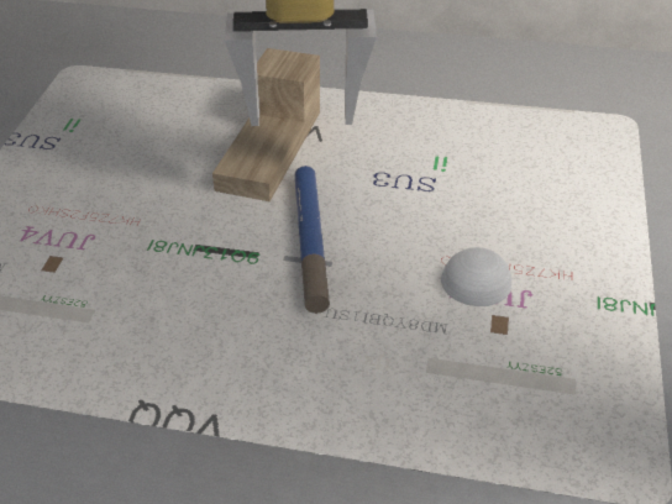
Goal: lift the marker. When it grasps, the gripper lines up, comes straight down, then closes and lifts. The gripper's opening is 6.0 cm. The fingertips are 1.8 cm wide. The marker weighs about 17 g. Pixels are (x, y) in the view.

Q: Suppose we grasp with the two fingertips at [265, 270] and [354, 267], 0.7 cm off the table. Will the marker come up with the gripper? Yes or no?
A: Yes
